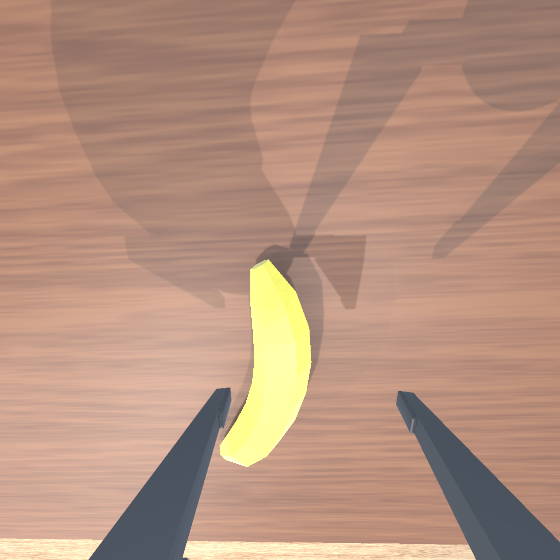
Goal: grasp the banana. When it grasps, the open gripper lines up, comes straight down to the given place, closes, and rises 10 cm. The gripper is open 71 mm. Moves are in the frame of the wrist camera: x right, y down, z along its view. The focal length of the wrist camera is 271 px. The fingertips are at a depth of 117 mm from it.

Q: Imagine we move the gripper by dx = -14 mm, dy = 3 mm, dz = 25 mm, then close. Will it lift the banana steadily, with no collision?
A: No.

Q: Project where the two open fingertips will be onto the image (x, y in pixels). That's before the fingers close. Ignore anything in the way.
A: (213, 379) and (348, 381)
